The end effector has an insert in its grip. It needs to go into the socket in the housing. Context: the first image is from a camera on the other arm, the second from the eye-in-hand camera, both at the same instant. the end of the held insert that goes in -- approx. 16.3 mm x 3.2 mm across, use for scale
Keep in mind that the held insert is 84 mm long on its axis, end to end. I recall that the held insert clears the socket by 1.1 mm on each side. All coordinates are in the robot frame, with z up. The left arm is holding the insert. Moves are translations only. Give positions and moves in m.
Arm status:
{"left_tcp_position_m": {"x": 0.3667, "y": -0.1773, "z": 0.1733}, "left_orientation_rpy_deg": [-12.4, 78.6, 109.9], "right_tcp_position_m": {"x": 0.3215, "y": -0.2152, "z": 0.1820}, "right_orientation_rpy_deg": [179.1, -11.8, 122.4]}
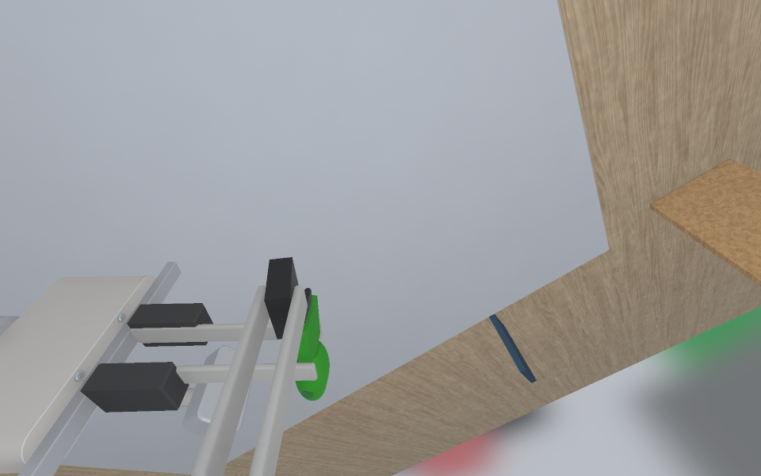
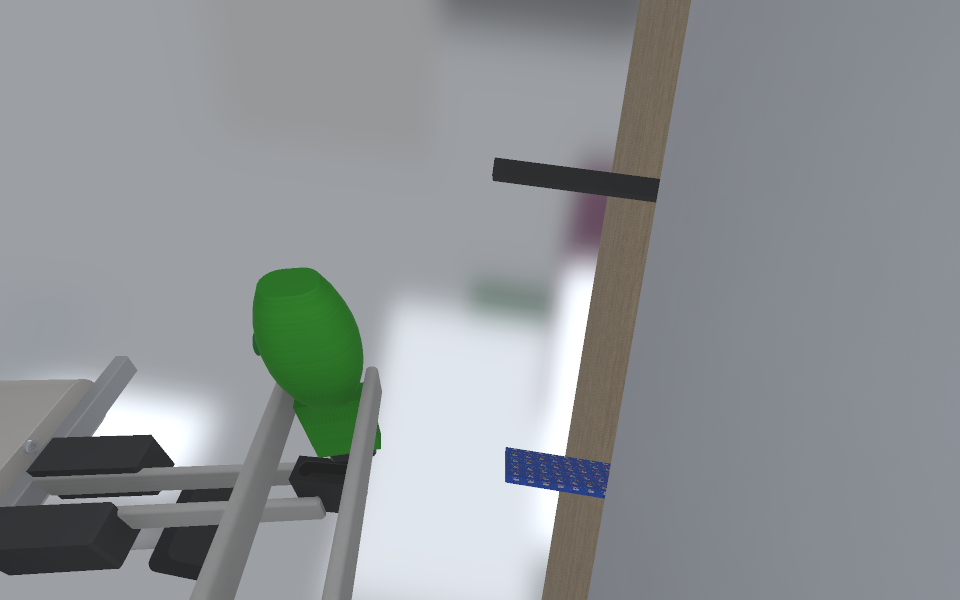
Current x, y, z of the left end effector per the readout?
{"x": 0.3667, "y": -0.1773, "z": 0.1733}

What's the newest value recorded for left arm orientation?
[-12.4, 78.6, 109.9]

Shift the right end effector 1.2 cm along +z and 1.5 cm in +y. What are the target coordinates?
{"x": 0.3215, "y": -0.2002, "z": 0.1940}
